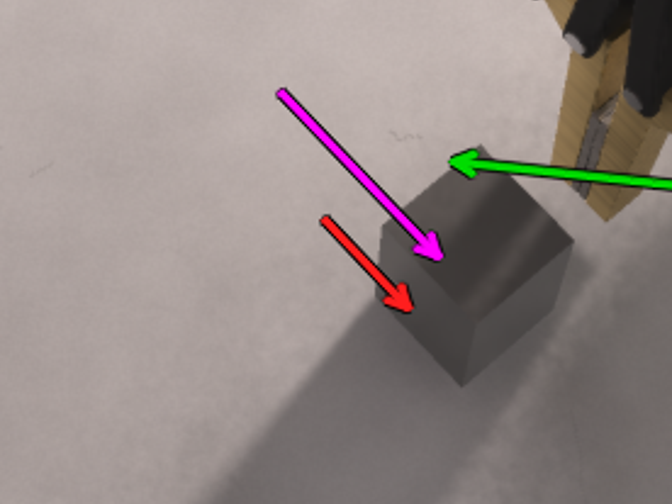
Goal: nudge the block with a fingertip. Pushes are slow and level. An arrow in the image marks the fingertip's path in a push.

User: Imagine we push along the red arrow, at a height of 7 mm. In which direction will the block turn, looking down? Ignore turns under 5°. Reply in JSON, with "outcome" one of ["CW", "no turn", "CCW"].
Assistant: {"outcome": "CCW"}
